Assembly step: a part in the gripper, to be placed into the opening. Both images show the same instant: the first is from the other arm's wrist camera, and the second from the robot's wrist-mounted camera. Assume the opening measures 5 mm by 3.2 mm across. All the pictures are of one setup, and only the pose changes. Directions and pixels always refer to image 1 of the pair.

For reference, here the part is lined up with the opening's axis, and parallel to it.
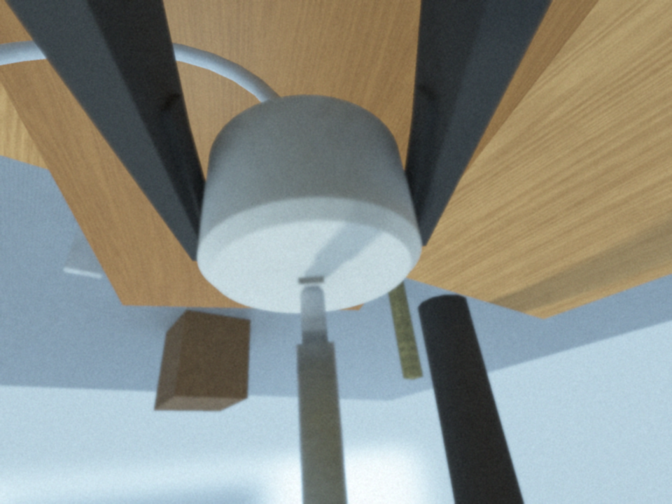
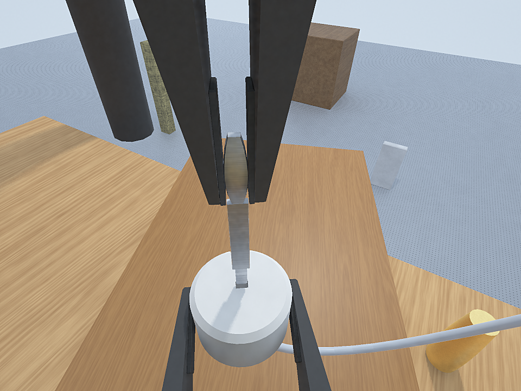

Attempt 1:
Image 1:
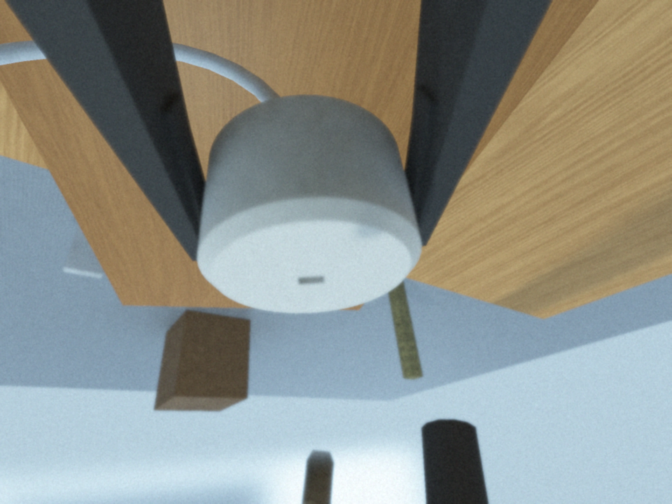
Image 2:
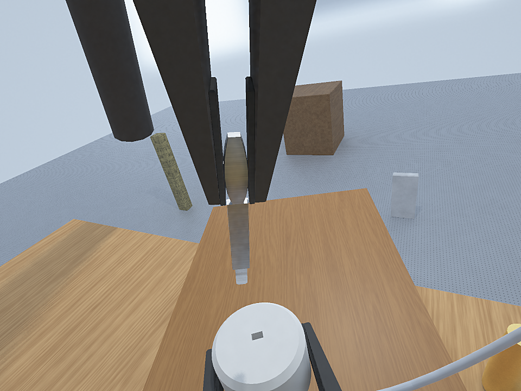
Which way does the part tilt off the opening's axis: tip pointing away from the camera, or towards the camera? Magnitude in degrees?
away, 13°
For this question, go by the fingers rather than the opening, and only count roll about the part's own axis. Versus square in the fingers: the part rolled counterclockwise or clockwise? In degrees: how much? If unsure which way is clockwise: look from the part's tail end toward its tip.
counterclockwise, 2°
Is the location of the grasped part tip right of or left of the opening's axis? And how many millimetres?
left, 0.1 mm
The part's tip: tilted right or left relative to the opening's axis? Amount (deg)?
right, 10°
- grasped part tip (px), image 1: (321, 451)
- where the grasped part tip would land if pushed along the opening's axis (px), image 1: (311, 289)
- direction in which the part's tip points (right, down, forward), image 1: [0.08, -0.72, 0.69]

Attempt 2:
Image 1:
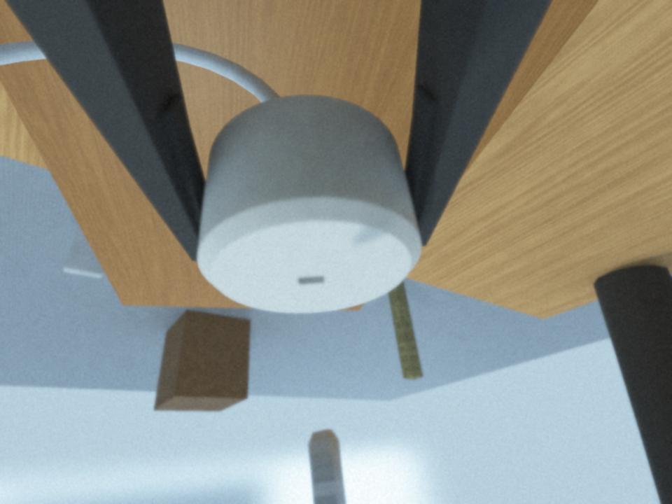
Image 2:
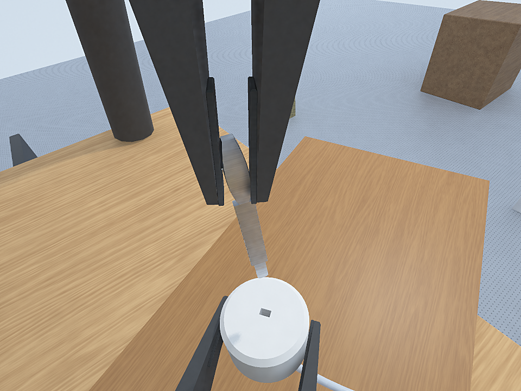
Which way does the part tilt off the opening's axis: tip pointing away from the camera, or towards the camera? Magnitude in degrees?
away, 2°
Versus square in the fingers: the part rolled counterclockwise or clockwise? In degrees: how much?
counterclockwise, 11°
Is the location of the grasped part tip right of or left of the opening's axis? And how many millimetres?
right, 0.2 mm
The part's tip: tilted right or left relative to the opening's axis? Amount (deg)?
left, 3°
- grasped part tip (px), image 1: (322, 430)
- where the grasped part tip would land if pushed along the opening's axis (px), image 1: (313, 288)
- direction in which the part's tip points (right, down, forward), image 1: [-0.13, -0.84, 0.53]

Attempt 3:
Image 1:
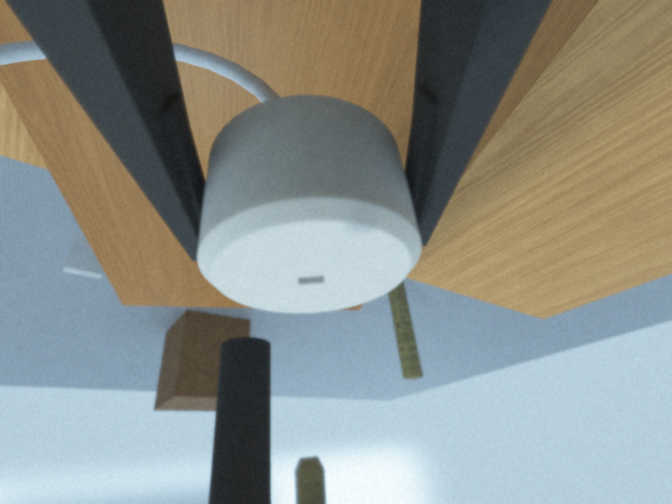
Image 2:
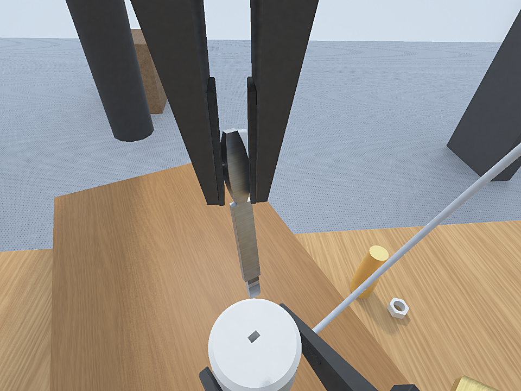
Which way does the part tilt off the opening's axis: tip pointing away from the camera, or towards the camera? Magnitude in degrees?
towards, 9°
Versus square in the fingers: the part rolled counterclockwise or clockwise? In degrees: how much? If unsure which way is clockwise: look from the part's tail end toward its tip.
counterclockwise, 24°
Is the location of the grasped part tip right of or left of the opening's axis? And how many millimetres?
left, 2.0 mm
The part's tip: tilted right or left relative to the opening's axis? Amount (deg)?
right, 1°
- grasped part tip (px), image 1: (308, 457)
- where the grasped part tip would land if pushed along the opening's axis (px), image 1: (301, 286)
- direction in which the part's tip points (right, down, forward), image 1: [-0.07, -0.93, 0.35]

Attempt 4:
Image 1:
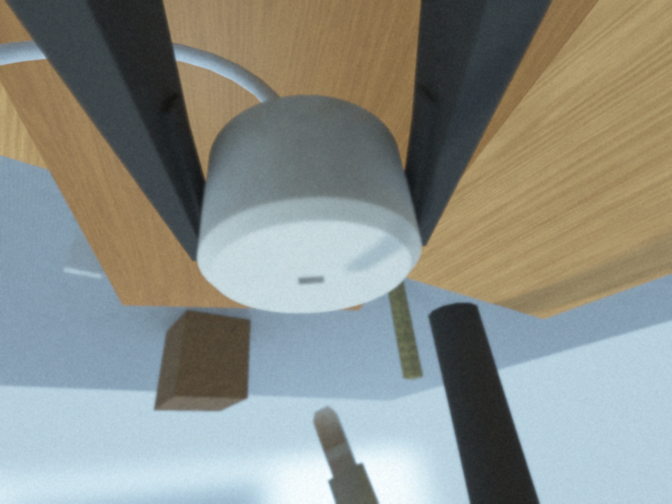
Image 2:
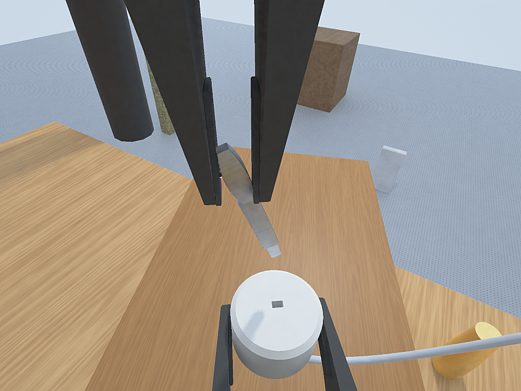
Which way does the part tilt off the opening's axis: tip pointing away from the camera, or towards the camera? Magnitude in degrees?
away, 13°
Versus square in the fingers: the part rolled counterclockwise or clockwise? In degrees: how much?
counterclockwise, 14°
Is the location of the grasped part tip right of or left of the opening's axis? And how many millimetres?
right, 0.5 mm
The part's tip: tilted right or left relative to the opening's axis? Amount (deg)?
left, 17°
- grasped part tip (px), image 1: (322, 409)
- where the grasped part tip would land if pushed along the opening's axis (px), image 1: (315, 301)
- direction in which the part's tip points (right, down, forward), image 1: [-0.38, -0.67, 0.63]

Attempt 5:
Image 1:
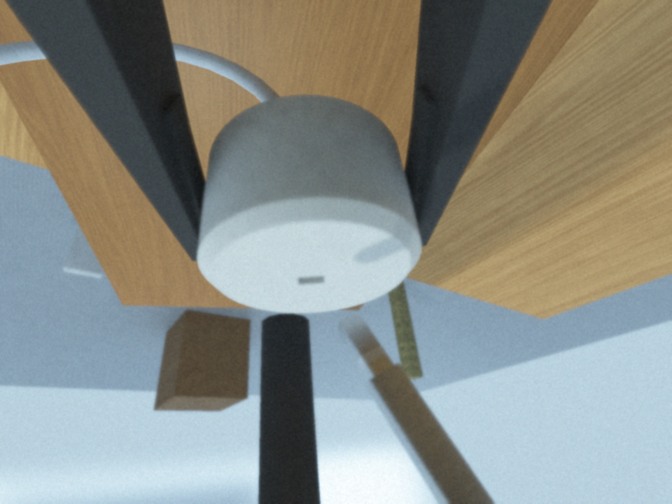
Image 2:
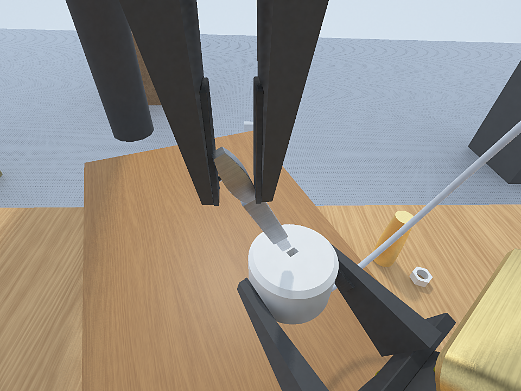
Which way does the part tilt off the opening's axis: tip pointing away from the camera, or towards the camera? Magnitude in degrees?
0°
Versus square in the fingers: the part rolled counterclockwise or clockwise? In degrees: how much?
counterclockwise, 17°
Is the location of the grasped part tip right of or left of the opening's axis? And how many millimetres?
right, 5.7 mm
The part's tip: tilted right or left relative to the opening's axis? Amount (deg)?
left, 26°
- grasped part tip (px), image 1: (345, 319)
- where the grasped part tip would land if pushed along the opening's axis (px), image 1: (341, 275)
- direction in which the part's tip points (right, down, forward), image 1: [-0.52, -0.73, 0.43]
